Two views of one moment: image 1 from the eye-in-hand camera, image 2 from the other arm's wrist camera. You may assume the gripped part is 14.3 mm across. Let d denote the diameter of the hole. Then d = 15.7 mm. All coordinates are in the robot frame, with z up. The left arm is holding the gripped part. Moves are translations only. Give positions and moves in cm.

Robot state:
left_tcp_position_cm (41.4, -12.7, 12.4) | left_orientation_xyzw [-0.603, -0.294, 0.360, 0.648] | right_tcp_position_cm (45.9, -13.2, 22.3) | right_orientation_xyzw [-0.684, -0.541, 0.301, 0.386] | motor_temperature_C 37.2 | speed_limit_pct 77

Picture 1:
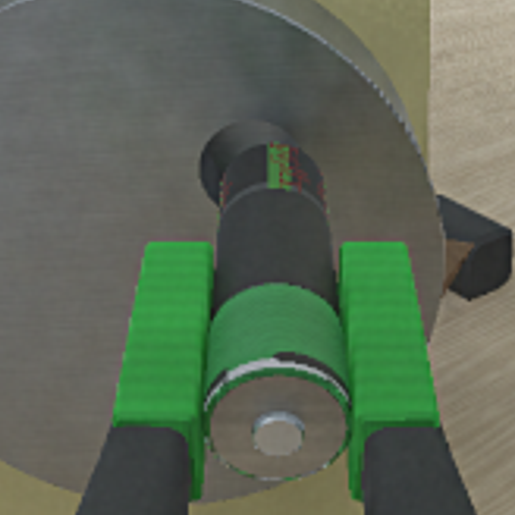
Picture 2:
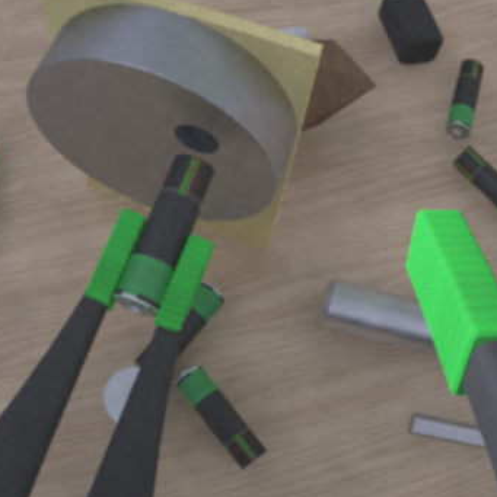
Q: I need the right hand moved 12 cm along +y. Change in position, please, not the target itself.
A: (0.0, 12.0, 0.0)
